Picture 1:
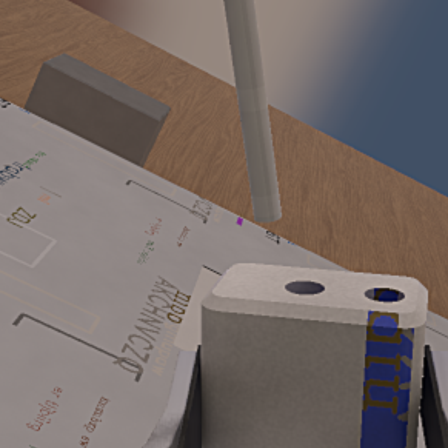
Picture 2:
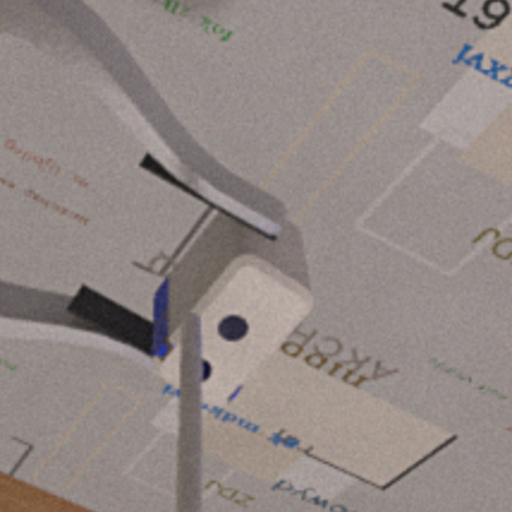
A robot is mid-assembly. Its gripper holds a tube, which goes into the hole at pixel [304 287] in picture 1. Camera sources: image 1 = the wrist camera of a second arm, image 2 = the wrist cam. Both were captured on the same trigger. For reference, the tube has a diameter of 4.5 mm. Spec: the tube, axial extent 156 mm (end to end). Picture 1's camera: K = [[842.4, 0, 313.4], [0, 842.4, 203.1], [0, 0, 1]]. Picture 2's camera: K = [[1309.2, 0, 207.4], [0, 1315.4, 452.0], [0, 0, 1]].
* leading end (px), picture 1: (268, 217)
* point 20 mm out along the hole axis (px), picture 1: (308, 182)
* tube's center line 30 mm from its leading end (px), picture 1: (243, 33)
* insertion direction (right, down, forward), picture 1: [-0.04, 0.97, 0.25]
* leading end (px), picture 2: (191, 321)
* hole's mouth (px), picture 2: (233, 328)
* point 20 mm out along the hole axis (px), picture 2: (236, 374)
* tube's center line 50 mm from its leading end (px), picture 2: (190, 418)
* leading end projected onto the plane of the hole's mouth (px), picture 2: (190, 283)
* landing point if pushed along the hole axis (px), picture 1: (265, 316)

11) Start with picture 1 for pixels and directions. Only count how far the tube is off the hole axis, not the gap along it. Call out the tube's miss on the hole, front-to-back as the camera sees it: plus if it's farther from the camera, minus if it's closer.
-14.6 mm

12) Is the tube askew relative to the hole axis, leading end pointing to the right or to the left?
right

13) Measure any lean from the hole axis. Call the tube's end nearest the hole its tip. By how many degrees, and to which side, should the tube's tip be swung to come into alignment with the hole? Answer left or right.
8 degrees, left

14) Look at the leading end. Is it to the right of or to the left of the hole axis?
left

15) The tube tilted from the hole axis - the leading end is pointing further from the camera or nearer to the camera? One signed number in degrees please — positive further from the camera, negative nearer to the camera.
5

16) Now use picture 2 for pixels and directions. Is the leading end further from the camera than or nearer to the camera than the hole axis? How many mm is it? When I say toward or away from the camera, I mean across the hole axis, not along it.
nearer, 12.9 mm

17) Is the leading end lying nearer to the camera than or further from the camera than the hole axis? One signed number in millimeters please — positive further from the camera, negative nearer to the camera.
-12.9

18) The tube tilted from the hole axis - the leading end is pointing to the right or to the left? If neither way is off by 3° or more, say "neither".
neither
